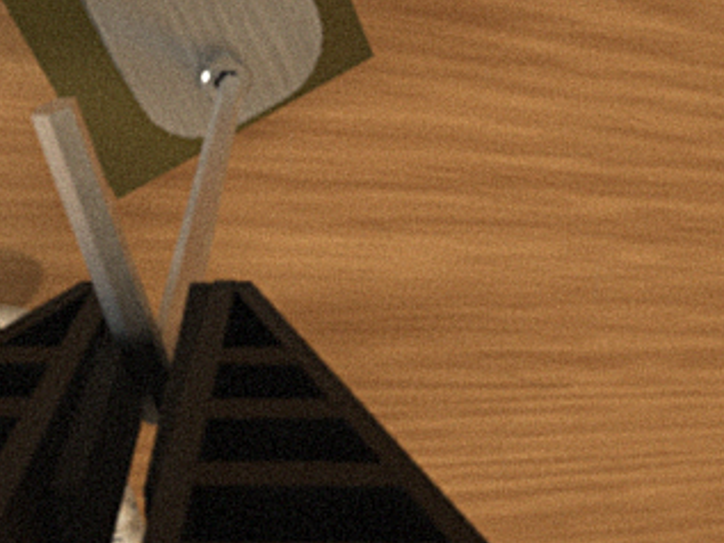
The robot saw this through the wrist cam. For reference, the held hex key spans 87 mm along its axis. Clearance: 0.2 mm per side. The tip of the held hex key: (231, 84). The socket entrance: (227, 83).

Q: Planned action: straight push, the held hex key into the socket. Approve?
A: No. Tilt the held hex key's tail end 22° right, pivoting on its tip. Twist it 8° counterclockwise, as seen from its tail end. Then push it straight in.
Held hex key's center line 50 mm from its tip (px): (199, 223)
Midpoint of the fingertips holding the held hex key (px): (169, 337)
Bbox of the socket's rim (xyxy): [215, 72, 239, 93]
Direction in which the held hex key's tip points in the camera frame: [0.01, -0.33, 0.94]
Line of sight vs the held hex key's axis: 20°
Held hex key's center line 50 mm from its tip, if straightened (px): (349, 215)
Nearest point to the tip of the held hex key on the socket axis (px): (229, 84)
